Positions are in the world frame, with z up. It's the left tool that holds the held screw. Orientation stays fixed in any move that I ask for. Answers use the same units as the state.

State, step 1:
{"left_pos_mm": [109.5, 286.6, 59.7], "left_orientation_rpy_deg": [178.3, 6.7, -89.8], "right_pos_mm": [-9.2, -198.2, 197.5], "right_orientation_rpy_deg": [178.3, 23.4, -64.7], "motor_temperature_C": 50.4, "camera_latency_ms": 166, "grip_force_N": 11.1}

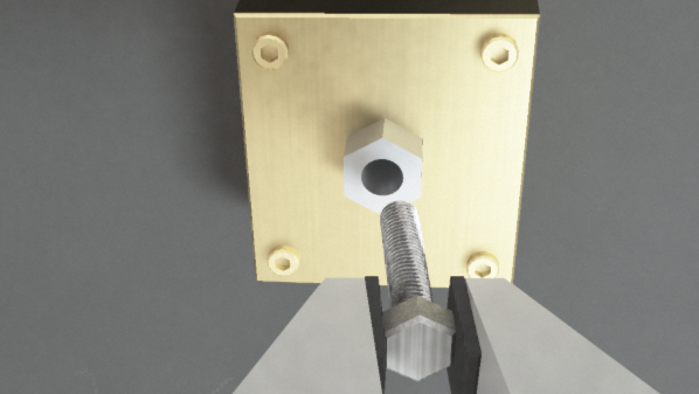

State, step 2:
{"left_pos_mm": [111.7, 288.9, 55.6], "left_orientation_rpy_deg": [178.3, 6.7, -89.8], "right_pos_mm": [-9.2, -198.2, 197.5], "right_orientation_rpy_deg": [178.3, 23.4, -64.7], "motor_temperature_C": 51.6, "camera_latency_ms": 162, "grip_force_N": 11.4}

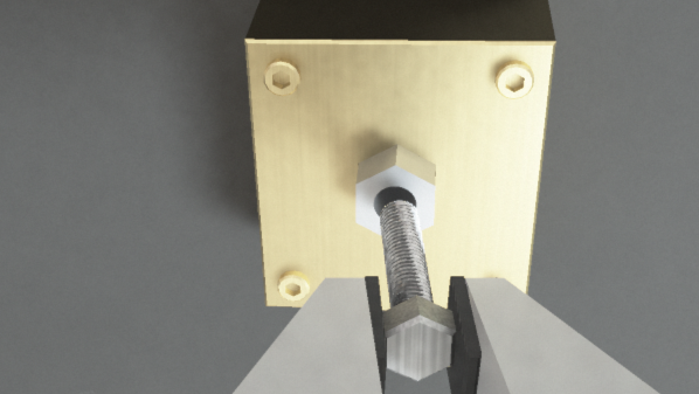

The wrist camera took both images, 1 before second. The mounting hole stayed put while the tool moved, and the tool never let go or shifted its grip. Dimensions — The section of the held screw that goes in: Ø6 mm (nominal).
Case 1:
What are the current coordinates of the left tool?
[111.7, 288.9, 55.6]
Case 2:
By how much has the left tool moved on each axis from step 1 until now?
[2.2, 2.3, -4.1]
